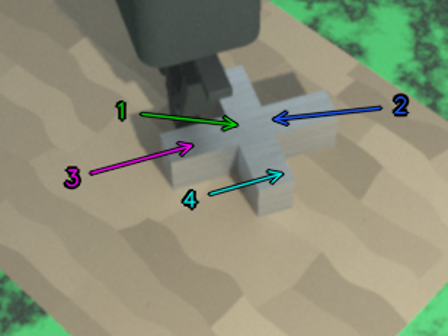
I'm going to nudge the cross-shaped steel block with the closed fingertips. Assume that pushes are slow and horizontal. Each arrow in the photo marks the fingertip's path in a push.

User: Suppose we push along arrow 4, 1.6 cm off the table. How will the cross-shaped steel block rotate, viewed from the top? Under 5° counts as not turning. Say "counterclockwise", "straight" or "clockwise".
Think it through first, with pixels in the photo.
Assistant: The push goes from [209, 194] to [281, 173].
In the photo, it goes mostly right.
The center of mass is at [249, 139].
The push's line passes below the center of mass.
Pushing right, below the center of mass, turns it counterclockwise.
Answer: counterclockwise
